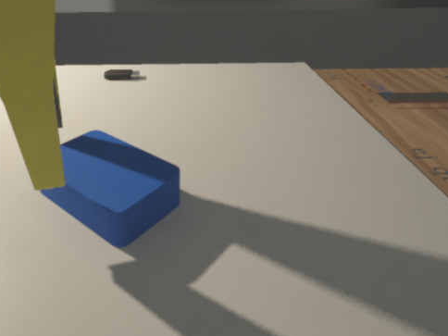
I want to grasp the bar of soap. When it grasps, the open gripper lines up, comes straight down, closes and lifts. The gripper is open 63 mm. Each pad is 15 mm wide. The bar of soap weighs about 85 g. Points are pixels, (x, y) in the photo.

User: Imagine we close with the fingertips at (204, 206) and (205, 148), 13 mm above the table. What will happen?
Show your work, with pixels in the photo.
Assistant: Way in: clear.
Between the pads: nothing. They close 7 mm to the side of it.
Answer: The fingers miss it, and close on air.
